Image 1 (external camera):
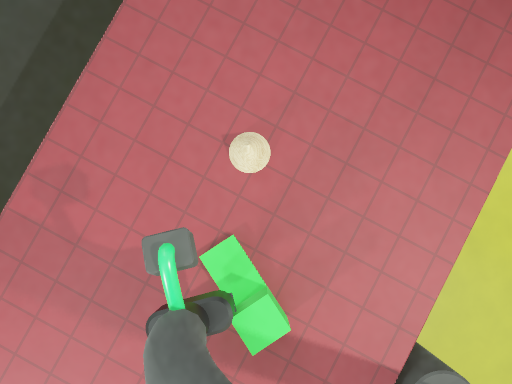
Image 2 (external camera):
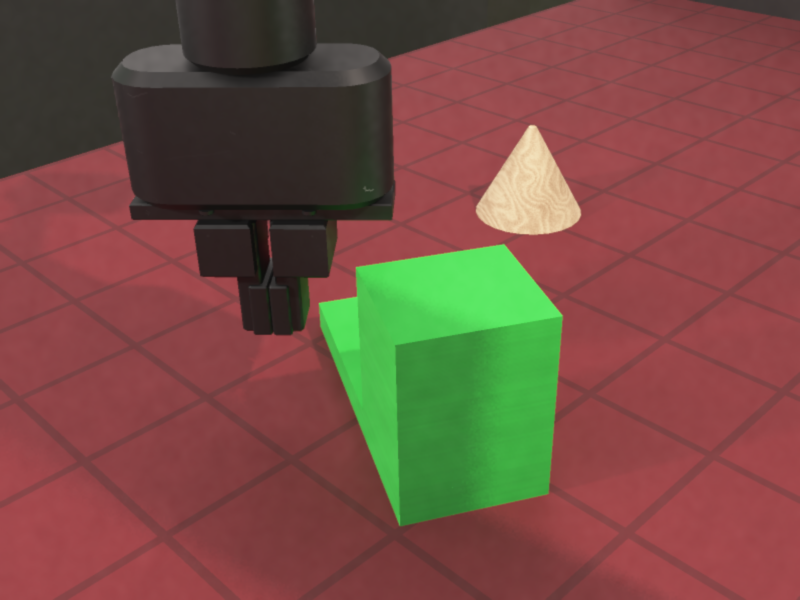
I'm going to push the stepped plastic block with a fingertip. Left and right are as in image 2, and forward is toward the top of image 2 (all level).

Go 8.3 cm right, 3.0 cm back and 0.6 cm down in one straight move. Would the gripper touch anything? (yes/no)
yes
